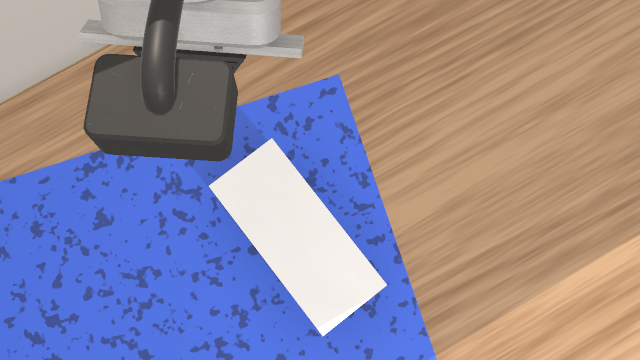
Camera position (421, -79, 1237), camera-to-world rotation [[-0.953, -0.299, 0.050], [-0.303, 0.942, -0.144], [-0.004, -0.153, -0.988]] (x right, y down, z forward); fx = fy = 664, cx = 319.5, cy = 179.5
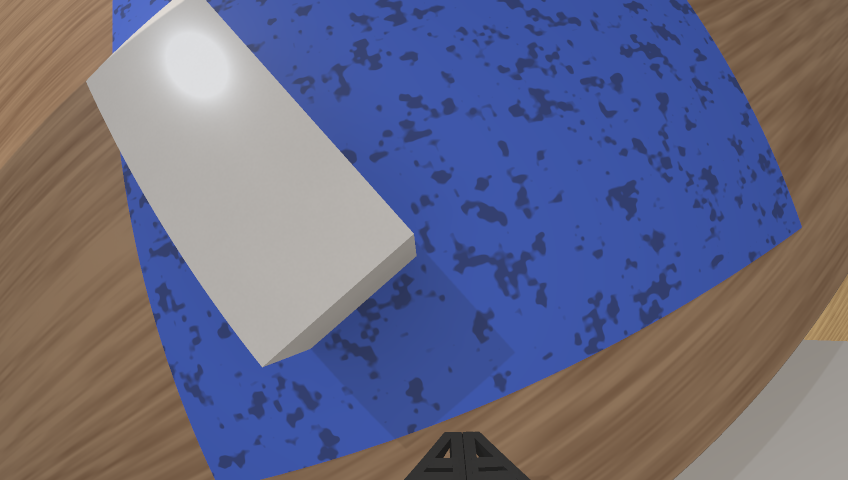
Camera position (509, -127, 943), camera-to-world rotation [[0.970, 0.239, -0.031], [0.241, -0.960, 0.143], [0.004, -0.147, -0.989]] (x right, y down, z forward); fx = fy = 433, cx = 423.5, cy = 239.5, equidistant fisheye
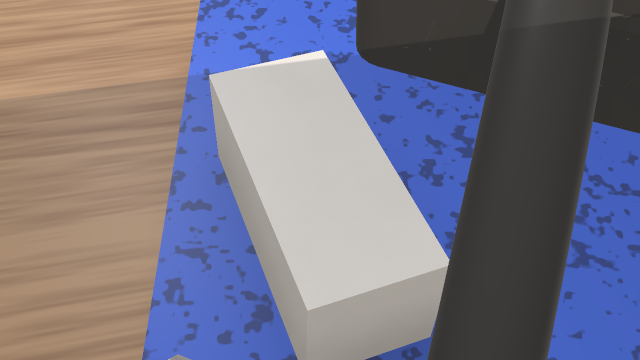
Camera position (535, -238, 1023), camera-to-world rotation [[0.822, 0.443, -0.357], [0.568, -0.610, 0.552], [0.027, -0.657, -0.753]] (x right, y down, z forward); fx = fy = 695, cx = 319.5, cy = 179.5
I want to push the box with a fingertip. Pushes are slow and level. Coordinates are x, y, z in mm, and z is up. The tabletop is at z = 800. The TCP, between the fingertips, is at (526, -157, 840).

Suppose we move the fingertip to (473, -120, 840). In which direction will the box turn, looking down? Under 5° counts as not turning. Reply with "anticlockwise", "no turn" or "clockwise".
no turn

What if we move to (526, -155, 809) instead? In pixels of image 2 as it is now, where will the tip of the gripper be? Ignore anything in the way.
(454, 401)

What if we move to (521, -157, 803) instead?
(437, 399)

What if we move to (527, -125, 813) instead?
(483, 312)

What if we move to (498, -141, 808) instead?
(376, 338)

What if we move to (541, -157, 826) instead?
(509, 431)

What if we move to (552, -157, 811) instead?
(532, 424)
